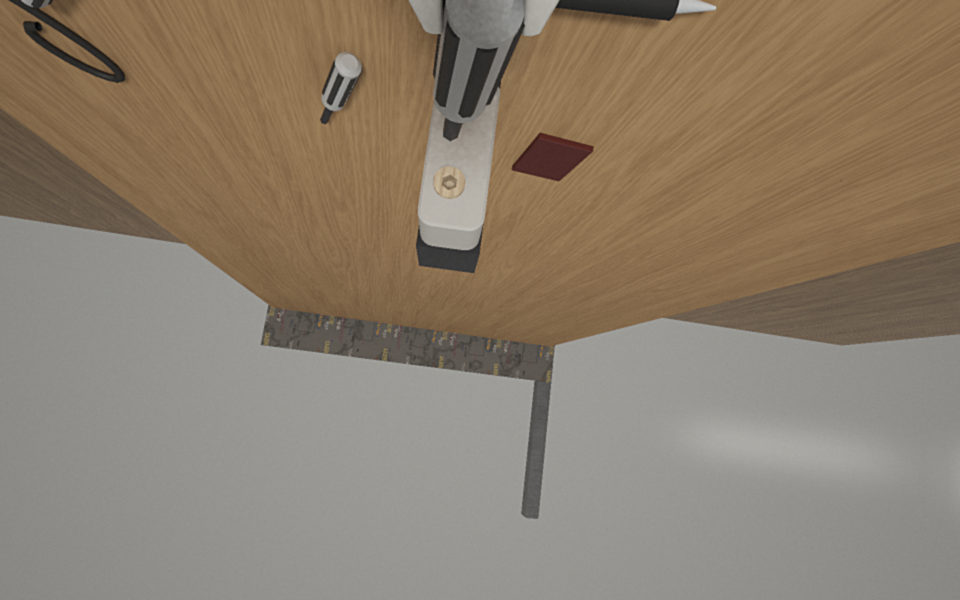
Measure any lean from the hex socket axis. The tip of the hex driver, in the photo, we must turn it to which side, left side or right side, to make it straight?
right
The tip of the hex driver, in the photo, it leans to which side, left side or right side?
left
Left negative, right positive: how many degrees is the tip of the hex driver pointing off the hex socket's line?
-4°
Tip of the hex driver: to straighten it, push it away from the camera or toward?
Toward
